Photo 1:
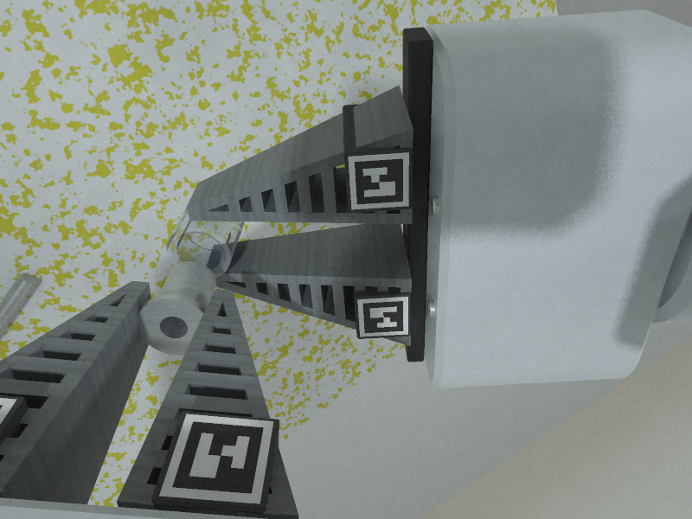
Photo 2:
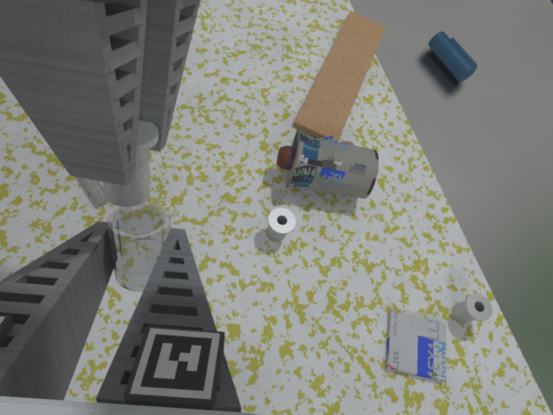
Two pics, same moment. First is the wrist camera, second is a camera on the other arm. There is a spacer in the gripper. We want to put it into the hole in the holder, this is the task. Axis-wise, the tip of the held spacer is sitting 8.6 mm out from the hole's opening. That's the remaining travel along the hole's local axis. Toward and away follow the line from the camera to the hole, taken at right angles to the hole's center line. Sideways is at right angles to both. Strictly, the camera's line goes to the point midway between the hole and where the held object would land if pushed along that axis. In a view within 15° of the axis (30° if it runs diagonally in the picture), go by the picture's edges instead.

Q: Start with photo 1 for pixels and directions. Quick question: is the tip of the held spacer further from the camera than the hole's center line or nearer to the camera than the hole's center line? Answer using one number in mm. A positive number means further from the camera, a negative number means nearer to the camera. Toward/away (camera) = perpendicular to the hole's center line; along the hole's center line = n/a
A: 2.9

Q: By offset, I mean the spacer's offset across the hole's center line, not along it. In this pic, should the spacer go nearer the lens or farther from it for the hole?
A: Nearer

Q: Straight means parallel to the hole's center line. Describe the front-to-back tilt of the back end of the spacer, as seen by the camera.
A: Leaning toward the camera

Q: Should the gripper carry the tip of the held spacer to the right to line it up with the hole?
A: no

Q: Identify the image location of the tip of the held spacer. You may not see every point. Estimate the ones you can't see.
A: x=192, y=280

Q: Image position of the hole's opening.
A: x=198, y=254

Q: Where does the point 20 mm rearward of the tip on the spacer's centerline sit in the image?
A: x=175, y=324

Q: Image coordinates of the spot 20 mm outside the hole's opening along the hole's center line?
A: x=179, y=297

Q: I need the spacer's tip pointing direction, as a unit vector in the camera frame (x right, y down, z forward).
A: [-0.03, -0.51, 0.86]

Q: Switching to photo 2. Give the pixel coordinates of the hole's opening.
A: x=139, y=218

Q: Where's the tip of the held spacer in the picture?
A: x=127, y=193

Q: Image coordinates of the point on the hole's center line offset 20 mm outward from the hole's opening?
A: x=134, y=160

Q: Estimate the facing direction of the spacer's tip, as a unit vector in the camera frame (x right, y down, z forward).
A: [-0.18, 0.78, 0.59]

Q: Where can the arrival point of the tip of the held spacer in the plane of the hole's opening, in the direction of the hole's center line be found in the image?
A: x=129, y=216

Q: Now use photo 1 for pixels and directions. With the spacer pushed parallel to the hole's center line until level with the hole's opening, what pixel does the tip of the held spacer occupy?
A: x=200, y=263
